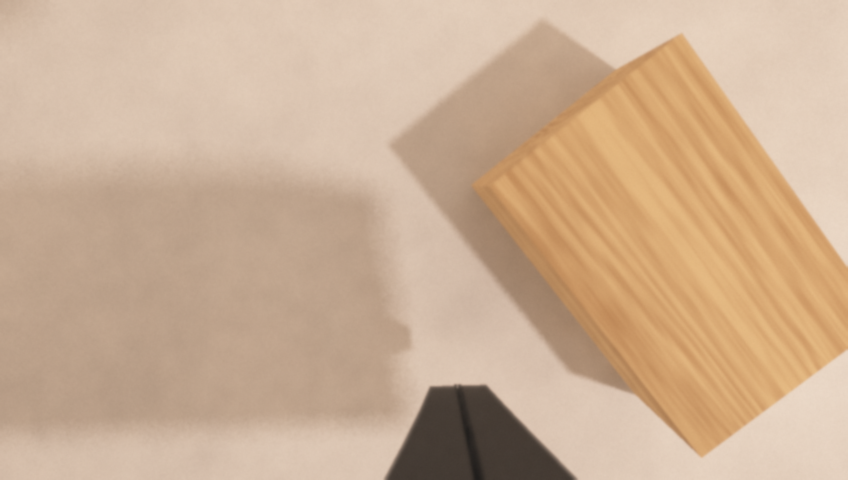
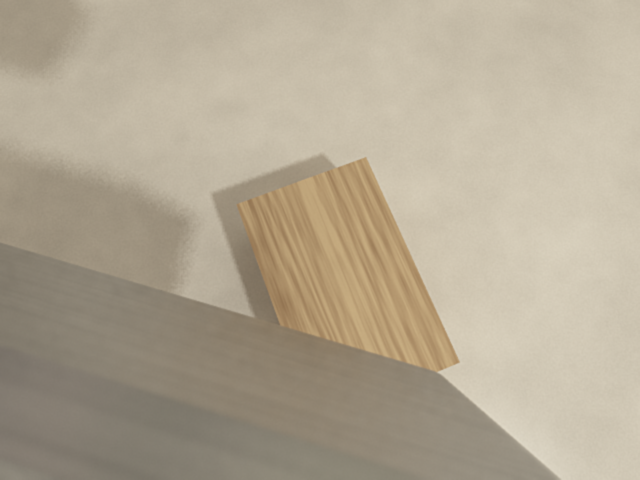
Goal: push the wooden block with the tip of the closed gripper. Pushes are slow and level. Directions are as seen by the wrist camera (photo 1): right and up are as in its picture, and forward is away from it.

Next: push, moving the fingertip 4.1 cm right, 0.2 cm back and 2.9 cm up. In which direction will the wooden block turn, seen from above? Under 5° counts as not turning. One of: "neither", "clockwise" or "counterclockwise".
neither

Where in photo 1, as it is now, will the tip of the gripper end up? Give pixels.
(630, 275)

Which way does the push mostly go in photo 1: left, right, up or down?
right

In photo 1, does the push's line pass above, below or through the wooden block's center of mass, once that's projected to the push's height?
Through it

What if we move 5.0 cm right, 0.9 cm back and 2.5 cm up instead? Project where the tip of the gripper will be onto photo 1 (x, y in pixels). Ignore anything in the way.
(680, 296)
